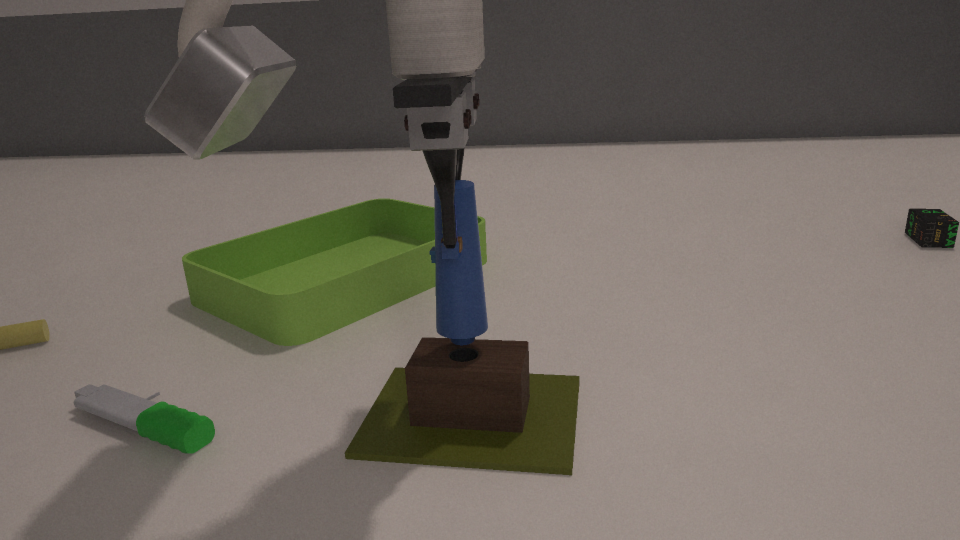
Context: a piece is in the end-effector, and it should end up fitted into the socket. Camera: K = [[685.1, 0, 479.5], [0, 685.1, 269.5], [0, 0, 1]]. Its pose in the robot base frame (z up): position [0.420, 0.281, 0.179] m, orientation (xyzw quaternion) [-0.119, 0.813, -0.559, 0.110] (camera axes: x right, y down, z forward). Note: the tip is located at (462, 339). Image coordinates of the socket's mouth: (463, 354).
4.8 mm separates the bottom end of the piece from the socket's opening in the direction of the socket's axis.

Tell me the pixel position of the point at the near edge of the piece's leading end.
(463, 345)

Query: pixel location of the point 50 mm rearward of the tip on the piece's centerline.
(456, 224)

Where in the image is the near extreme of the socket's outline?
(464, 361)

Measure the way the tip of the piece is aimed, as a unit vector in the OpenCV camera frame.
[0.04, 0.94, 0.35]

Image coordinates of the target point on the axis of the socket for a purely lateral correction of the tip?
(463, 344)

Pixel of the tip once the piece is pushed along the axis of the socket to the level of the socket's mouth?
(463, 350)

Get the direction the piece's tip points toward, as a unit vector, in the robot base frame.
[0.00, 0.00, -1.00]

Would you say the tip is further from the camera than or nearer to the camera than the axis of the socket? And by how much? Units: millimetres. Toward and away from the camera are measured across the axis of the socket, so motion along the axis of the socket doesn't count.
further, 3.9 mm

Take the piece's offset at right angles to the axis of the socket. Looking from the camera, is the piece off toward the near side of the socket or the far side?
Far side

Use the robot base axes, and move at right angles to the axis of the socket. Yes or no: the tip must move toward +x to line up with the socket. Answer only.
no

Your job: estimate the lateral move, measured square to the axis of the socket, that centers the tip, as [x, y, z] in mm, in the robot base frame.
[-1.4, 3.7, 0.0]

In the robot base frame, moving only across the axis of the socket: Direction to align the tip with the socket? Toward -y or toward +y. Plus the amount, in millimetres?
+y, 3.7 mm

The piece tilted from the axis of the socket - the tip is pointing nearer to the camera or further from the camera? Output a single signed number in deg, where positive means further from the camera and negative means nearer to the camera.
0

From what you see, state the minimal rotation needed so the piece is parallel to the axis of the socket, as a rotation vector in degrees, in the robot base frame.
[0, 0, 0]
